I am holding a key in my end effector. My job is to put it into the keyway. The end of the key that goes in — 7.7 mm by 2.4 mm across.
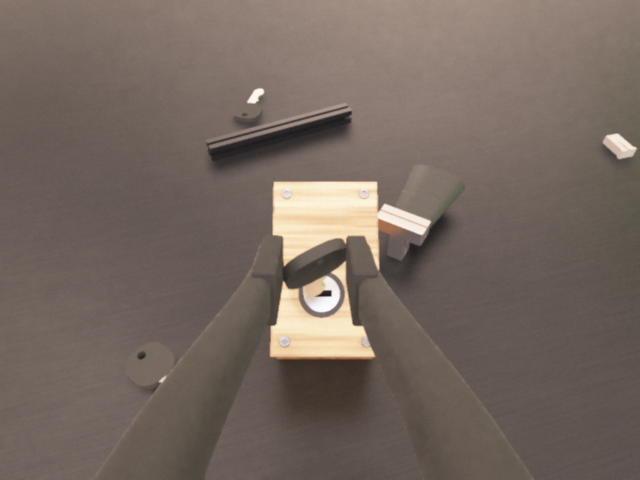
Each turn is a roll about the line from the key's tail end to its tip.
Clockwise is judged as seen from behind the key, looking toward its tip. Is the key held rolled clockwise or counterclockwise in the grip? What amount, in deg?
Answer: 28° counterclockwise

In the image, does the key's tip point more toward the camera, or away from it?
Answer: away
